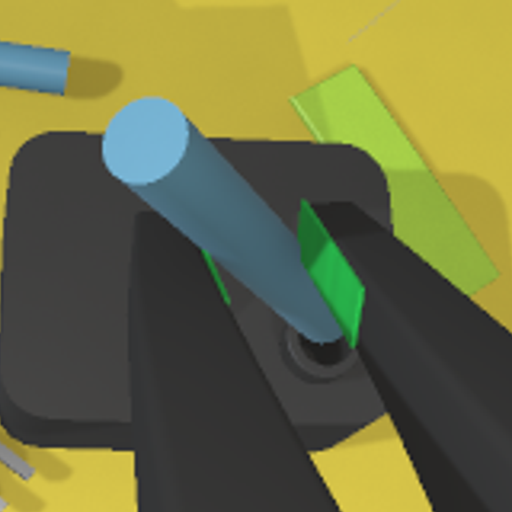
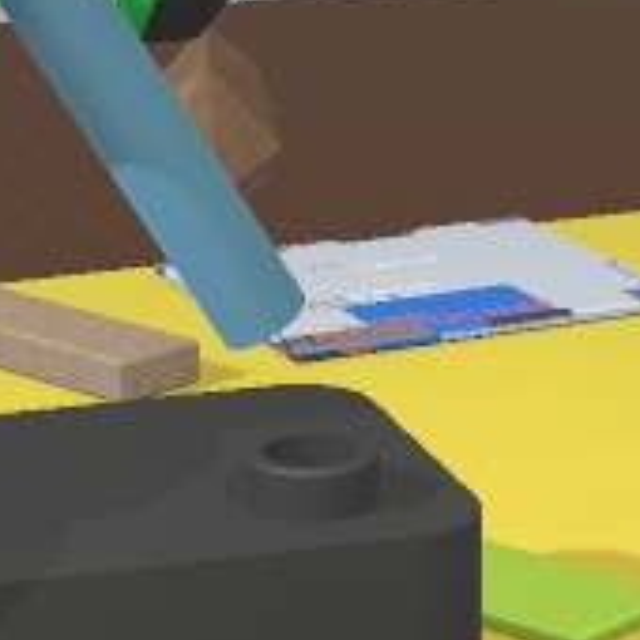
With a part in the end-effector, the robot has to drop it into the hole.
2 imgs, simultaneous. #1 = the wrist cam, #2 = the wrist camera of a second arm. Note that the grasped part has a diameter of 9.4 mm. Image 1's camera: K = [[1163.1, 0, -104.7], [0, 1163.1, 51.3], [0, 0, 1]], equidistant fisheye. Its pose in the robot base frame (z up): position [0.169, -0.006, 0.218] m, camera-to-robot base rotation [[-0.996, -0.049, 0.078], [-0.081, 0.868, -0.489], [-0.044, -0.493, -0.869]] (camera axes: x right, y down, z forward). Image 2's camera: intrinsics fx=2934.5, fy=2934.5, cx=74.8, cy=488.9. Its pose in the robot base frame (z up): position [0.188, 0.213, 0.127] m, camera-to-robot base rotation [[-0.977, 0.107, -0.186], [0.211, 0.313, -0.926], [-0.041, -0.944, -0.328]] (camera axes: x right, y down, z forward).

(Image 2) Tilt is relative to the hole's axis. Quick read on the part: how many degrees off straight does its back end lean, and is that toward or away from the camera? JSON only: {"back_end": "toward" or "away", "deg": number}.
{"back_end": "toward", "deg": 11}
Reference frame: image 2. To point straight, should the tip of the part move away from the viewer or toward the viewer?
toward
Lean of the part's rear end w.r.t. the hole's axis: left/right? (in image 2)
left
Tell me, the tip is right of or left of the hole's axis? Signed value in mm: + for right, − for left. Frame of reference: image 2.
-4
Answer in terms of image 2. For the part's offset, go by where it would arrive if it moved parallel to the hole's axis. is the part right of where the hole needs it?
no
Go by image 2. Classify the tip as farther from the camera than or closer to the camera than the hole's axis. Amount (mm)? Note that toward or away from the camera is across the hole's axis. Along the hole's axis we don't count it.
closer, 2 mm
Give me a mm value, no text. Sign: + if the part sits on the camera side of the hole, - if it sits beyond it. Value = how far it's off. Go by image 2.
2
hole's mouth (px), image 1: (326, 336)
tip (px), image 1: (324, 314)
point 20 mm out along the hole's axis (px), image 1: (364, 301)
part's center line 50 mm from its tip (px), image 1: (226, 218)
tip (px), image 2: (264, 319)
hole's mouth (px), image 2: (311, 449)
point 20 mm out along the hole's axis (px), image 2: (308, 259)
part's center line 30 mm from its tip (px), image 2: (106, 78)
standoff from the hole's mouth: 14 mm
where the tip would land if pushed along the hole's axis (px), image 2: (267, 455)
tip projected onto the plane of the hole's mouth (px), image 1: (300, 338)
